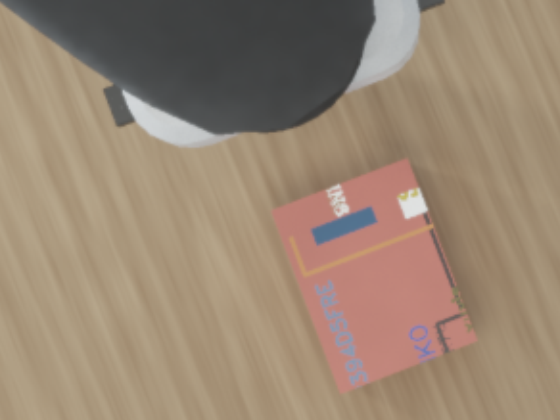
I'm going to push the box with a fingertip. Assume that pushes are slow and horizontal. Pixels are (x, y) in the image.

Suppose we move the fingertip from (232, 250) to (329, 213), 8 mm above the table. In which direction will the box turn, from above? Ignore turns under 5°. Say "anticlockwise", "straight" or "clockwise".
clockwise
